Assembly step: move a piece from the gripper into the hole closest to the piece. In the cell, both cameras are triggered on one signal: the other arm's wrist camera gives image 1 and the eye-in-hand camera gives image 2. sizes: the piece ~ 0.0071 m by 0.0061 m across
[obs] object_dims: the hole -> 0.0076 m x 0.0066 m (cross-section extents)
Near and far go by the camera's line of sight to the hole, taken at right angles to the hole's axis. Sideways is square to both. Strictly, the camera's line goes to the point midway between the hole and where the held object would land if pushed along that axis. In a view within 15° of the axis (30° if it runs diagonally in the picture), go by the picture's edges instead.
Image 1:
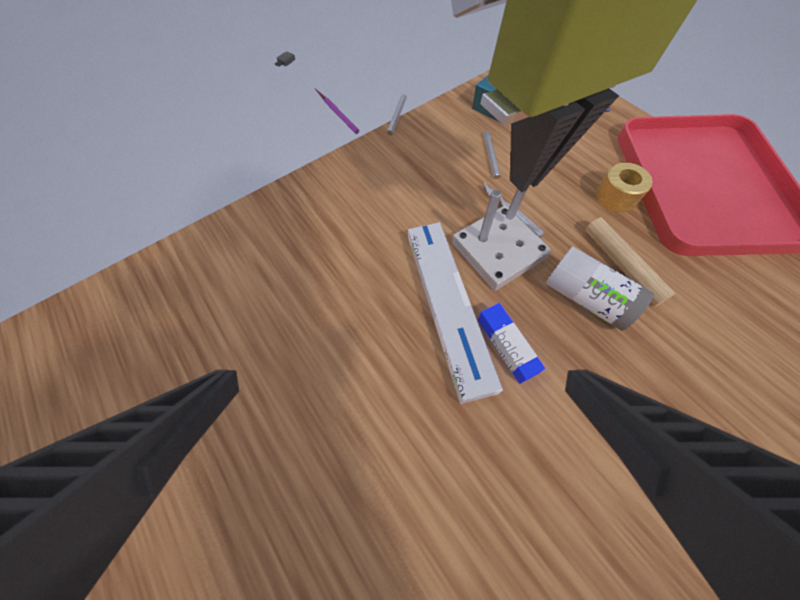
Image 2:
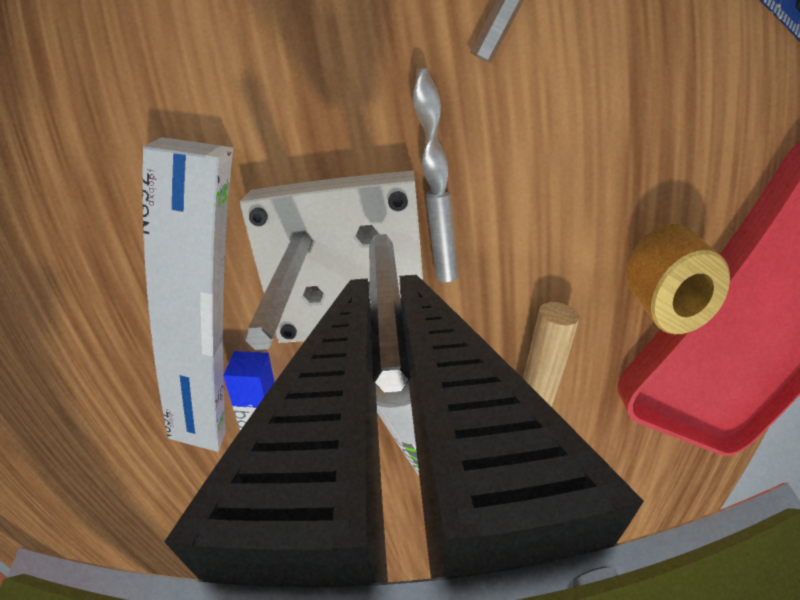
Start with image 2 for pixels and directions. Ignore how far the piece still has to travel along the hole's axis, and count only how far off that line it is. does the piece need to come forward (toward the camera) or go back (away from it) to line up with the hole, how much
back, 1.7 mm

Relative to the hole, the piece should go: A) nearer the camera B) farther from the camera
B

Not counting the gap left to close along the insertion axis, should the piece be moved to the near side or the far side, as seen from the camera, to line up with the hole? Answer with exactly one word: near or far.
far

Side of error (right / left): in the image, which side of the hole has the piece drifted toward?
Right

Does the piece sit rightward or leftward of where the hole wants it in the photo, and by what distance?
Rightward, 4.5 mm

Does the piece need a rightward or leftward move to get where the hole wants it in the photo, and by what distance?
Leftward, 4.5 mm

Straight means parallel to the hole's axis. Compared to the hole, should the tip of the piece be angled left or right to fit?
Right.
